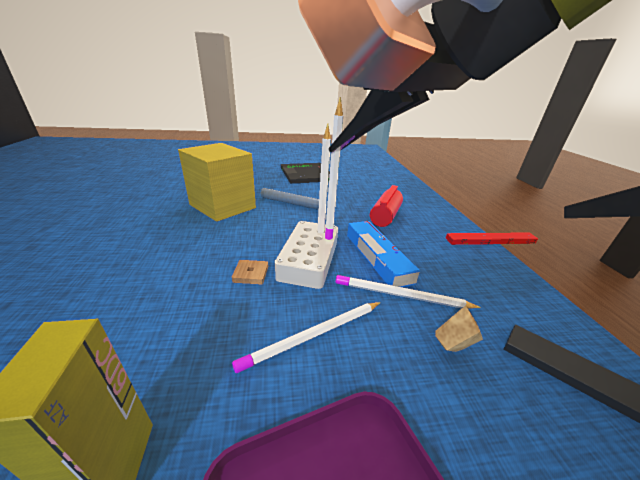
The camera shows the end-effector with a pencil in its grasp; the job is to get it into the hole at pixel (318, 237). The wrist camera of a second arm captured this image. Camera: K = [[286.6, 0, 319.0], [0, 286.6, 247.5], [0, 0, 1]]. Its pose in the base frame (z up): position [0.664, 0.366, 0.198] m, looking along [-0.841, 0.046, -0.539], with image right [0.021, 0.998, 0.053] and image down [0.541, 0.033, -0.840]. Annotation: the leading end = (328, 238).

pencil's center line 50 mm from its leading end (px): (332, 197)

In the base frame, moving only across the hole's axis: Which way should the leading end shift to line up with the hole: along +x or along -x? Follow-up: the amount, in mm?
Can't tell exactly from this view: probably between 16.0 mm -x and 6.0 mm -x. I'd look again from closer, or from another side.

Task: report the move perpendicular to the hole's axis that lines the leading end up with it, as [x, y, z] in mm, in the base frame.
[-10.6, -11.8, 0.0]

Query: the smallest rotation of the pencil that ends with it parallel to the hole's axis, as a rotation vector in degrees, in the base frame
[0, 0, 0]

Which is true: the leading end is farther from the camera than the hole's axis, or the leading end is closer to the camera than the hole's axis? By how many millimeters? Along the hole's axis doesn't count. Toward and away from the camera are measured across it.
Unclear from this view: somewhere between 16.0 mm closer and 5.0 mm closer. I'd look again from closer, or from another side.

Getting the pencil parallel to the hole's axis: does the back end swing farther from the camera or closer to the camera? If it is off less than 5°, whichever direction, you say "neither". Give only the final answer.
neither

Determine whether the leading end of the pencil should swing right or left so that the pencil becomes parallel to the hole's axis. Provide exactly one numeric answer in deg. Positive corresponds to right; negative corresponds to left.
0

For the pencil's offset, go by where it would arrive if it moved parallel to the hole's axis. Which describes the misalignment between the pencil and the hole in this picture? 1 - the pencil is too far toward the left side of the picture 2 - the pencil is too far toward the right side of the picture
2

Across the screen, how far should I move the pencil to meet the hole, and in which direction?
12.5 mm to the left

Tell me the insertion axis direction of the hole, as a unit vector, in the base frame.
[0.00, 0.00, -1.00]
